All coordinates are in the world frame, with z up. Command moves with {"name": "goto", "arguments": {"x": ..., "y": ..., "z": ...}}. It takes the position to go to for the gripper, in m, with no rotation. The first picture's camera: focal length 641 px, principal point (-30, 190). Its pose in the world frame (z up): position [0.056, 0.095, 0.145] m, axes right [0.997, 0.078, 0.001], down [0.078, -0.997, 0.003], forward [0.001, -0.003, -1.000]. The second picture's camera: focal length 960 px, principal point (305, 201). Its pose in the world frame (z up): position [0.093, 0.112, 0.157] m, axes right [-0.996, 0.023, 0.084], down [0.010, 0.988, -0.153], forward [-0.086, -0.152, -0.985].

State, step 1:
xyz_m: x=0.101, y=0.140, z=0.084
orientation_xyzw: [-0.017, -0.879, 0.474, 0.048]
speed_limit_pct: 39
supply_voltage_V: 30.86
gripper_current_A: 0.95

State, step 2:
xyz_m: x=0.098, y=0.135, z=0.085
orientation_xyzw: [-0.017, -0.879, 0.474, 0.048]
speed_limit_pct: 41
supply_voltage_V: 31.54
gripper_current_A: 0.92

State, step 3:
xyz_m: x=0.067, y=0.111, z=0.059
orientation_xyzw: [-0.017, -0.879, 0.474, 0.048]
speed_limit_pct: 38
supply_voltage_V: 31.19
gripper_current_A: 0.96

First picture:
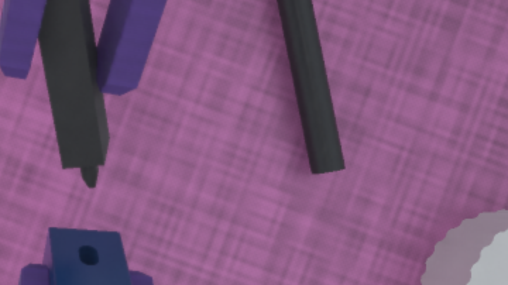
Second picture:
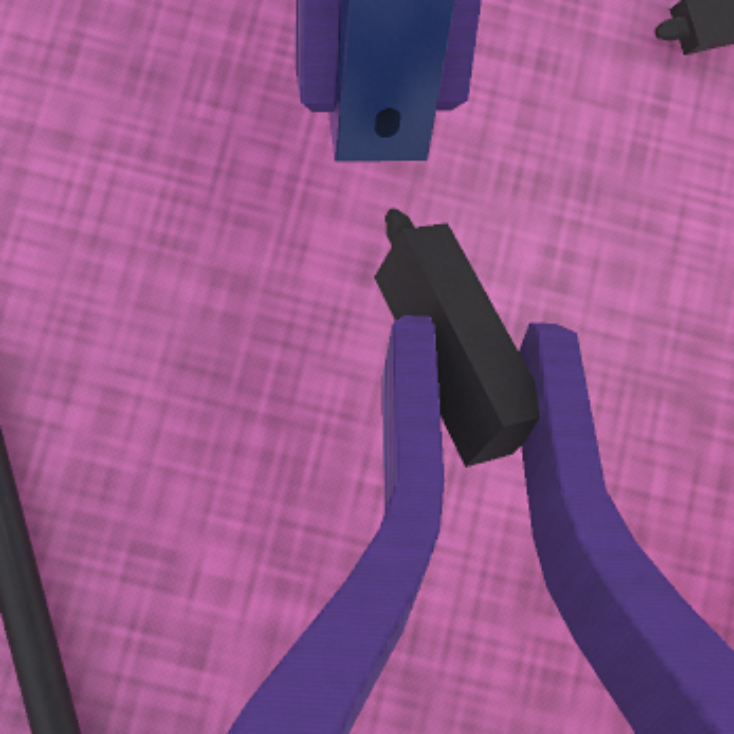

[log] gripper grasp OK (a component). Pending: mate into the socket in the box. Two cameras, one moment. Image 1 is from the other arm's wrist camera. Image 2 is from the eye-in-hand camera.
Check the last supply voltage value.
31.19 V
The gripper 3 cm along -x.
{"name": "goto", "arguments": {"x": 0.037, "y": 0.111, "z": 0.059}}
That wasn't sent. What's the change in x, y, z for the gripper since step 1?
x=-0.034, y=-0.029, z=-0.025
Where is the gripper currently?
x=0.067, y=0.111, z=0.059
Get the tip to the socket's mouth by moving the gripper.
{"name": "goto", "arguments": {"x": 0.067, "y": 0.101, "z": 0.060}}
